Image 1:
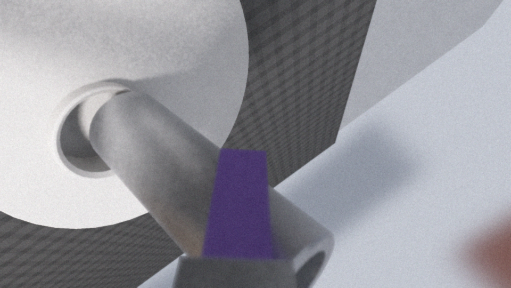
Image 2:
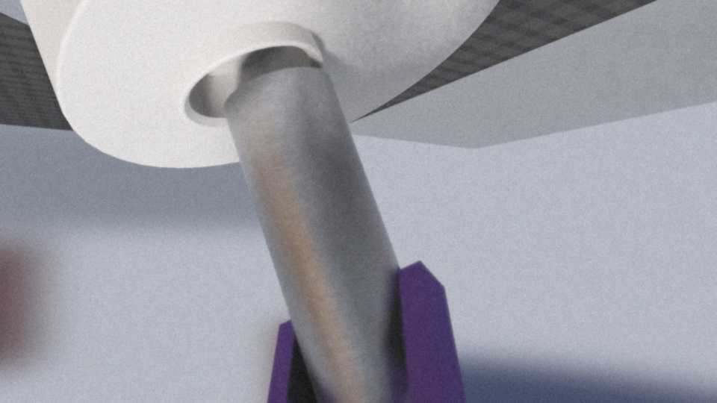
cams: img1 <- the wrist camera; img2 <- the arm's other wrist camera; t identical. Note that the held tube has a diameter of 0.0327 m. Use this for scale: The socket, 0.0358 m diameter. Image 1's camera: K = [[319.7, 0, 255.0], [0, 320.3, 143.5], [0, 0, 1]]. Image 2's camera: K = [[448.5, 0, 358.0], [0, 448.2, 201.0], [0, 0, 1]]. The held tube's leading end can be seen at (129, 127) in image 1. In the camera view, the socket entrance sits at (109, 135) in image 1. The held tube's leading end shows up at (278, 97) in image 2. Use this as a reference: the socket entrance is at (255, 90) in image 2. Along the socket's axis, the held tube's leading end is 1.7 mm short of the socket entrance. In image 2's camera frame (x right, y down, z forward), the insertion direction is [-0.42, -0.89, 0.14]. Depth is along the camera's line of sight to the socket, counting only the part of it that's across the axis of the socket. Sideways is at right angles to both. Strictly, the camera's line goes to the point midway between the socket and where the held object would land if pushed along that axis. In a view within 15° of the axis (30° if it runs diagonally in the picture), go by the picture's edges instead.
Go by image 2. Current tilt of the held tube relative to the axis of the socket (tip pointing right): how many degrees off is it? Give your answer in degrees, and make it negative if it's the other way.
5
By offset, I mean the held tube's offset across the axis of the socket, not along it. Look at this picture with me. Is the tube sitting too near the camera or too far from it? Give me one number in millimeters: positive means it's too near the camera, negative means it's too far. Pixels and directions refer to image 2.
-6.4 mm
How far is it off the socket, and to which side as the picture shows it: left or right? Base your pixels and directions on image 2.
5.3 mm to the right
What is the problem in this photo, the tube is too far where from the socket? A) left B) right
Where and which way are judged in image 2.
B
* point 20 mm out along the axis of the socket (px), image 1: (133, 155)
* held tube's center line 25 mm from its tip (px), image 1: (160, 156)
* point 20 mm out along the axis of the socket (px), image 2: (283, 153)
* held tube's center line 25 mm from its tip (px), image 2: (305, 175)
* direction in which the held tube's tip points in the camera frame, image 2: [-0.33, -0.93, 0.15]
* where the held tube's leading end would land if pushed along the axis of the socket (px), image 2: (276, 92)
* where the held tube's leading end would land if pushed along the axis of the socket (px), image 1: (127, 126)
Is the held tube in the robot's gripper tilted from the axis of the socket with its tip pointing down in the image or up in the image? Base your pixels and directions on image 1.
up
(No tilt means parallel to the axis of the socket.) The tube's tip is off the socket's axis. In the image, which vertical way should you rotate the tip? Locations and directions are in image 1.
Down
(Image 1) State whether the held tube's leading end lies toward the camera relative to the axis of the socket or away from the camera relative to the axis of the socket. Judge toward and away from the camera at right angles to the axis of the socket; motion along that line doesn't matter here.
away
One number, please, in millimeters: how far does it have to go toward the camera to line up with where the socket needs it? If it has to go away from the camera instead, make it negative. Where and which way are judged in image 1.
+3.5 mm
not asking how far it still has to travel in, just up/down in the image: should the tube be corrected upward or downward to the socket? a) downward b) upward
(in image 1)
a
